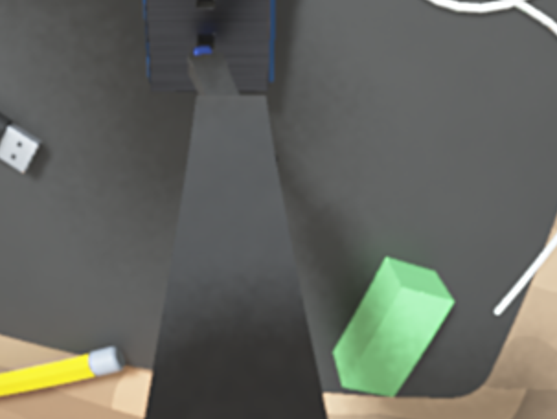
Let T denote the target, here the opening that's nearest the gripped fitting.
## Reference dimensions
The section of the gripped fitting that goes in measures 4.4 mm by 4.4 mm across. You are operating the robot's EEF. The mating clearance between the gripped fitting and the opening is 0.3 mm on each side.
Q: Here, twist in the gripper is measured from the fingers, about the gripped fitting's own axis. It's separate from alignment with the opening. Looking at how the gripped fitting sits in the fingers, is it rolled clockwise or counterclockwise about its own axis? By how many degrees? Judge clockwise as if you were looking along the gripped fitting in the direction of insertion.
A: Unclear from this view: somewhere between 4 degrees clockwise and 27 degrees counterclockwise. I'd look again from closer, or from another side.

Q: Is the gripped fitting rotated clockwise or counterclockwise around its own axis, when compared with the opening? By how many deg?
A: Unclear from this view: probably between 25 degrees clockwise and 6 degrees counterclockwise. I'd look again from closer, or from another side.

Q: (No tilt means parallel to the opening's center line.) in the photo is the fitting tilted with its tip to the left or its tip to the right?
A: left

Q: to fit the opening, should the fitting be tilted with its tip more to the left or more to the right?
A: right

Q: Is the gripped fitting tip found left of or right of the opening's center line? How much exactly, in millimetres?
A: Left, 0.8 mm

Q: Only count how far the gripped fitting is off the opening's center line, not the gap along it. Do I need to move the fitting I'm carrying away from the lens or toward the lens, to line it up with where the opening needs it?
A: I need to move it toward the lens.

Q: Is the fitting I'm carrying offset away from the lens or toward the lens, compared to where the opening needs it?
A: It's offset away from the lens.
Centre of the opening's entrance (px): (205, 42)
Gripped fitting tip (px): (201, 54)
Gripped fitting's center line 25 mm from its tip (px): (217, 90)
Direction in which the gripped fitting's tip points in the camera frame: [-0.22, -0.38, 0.90]
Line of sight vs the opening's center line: 21 degrees
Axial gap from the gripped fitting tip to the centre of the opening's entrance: 6.2 mm
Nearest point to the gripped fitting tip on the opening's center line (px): (205, 50)
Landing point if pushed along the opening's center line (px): (202, 46)
